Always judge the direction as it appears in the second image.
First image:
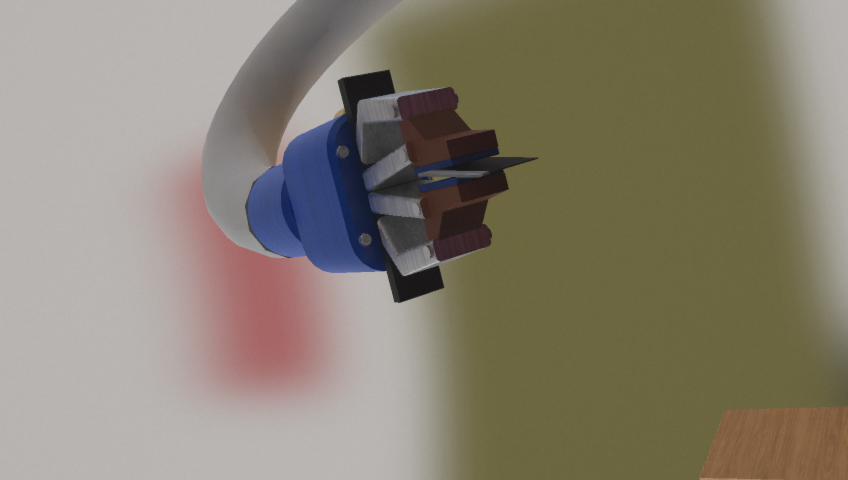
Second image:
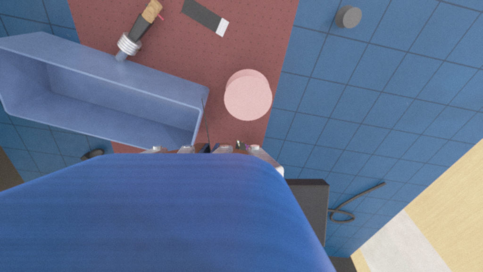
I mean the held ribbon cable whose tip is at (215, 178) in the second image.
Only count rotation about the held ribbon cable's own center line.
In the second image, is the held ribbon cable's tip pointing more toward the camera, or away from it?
away

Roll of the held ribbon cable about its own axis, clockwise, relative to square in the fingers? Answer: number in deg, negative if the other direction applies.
-13.7

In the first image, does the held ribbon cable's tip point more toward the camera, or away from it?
toward

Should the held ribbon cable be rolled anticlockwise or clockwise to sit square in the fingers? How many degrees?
clockwise, 13.7°
